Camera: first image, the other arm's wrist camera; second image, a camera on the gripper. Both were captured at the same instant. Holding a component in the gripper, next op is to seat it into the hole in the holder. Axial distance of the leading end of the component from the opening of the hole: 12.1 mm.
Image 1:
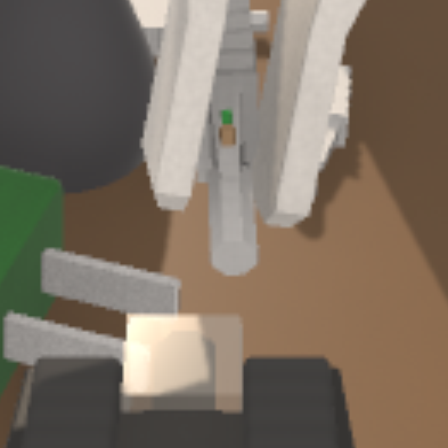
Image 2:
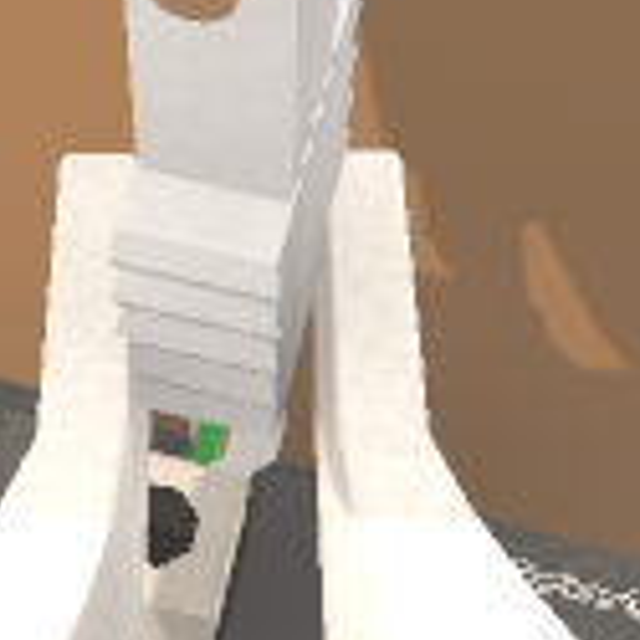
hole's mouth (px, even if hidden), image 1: (185, 354)
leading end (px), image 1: (234, 258)
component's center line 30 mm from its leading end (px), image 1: (221, 53)
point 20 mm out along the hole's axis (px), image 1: (191, 191)
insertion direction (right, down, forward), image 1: [0.00, 0.46, -0.89]
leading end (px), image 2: (238, 436)
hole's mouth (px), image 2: (152, 524)
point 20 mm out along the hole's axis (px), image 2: (158, 365)
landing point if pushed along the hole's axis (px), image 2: (227, 525)
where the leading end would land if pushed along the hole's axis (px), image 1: (235, 362)
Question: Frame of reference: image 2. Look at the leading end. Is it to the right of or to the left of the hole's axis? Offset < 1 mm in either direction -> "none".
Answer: right
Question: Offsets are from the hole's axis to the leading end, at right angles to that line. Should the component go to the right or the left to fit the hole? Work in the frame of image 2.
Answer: It should go to the left.
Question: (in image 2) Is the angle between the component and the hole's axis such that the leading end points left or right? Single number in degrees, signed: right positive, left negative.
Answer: 2.5
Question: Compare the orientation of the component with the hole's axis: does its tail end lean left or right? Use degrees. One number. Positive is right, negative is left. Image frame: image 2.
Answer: -2.5
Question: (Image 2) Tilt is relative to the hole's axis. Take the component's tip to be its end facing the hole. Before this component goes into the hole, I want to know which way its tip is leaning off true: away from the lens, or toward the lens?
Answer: Away from the lens
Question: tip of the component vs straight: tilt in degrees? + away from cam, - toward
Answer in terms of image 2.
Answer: +2.1°
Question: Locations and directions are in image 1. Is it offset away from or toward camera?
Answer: Away
